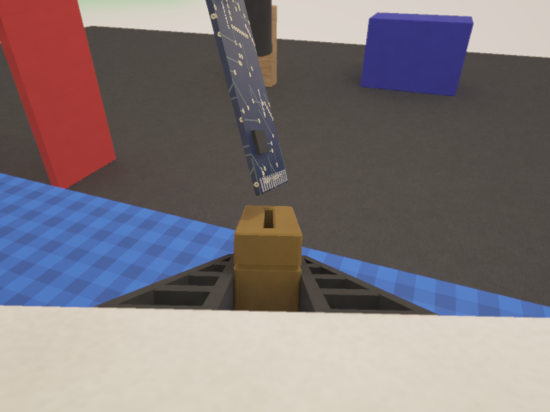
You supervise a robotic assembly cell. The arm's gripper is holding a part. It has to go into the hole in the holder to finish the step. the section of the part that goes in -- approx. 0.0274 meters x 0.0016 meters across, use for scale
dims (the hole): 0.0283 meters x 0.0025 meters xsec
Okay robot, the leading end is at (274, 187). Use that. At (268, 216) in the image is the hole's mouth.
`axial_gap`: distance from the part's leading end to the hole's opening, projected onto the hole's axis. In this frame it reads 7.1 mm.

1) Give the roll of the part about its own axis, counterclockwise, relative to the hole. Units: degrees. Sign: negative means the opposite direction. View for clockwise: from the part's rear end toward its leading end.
-17
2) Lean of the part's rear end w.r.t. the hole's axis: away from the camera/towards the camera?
Away
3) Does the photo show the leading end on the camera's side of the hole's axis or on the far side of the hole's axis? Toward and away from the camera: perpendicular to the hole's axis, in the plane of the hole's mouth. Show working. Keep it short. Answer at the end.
Leading end at (274, 187), hole at (268, 216)
Gap along the axis ≈ 7.1 mm
Pushed straight in, it lands at (273, 212)
Its miss has a component of 4.5 px away from the camera
Scale that way ≈ 0.62 px/mm
Offset = 4.5 / 0.62 = 7.3 mm
Answer: Far side
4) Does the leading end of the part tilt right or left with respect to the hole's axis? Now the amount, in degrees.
Right, 16°
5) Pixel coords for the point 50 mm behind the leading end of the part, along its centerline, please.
(228, 7)
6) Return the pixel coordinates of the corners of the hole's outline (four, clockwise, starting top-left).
(264, 208), (272, 208), (273, 227), (263, 227)
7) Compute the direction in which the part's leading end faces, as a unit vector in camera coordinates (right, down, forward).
[0.24, 0.96, 0.12]
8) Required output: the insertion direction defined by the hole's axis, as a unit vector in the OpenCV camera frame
[-0.03, 0.99, 0.15]
